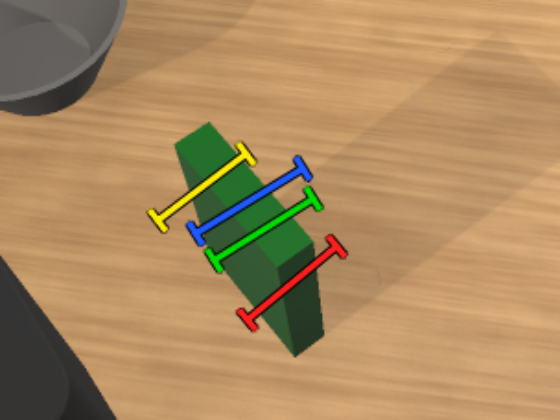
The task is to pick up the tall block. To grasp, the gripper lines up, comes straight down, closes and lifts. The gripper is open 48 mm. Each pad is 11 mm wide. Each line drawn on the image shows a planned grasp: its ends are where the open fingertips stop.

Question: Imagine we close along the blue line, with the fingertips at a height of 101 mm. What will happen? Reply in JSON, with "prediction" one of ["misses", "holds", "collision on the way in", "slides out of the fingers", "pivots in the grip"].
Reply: {"prediction": "misses"}
